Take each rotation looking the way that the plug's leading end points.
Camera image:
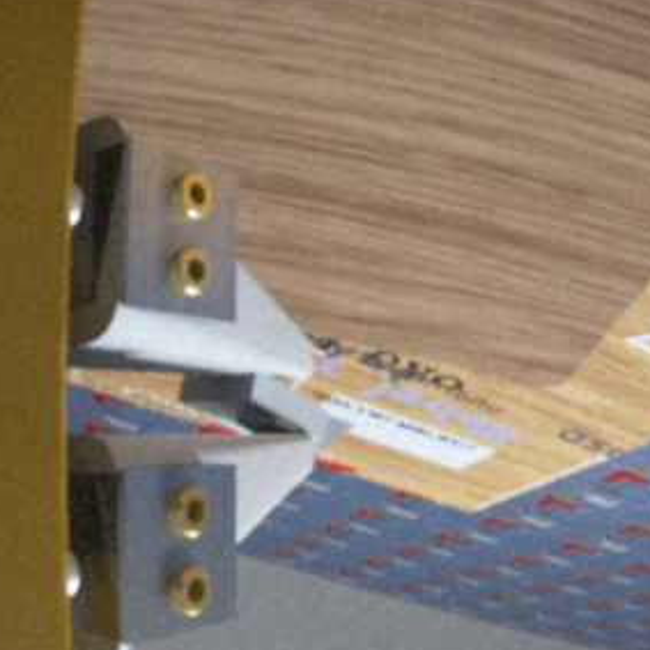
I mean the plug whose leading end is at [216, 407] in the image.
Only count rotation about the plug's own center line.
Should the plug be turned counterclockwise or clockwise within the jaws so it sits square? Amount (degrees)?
17 deg counterclockwise
